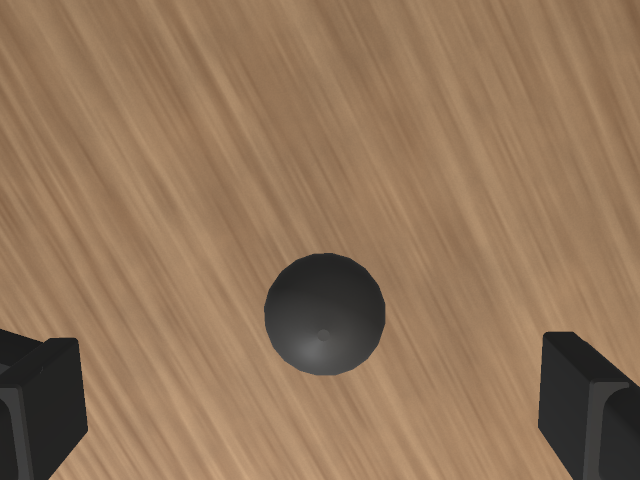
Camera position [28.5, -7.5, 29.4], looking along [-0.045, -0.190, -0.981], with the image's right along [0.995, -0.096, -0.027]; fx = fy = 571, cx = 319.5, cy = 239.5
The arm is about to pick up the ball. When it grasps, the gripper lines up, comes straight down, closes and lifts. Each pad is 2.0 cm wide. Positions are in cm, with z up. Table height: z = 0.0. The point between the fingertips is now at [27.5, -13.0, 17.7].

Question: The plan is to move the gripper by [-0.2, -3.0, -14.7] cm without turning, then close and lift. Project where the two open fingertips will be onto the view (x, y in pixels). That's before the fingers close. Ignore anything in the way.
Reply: [222, 308] and [430, 305]

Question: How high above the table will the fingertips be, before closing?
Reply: 2.9 cm

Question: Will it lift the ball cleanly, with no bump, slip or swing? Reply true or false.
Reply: true

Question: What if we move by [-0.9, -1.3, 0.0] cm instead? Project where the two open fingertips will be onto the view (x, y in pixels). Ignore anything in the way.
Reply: [54, 443] and [498, 440]

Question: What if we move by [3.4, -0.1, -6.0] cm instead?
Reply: [267, 296] and [580, 291]
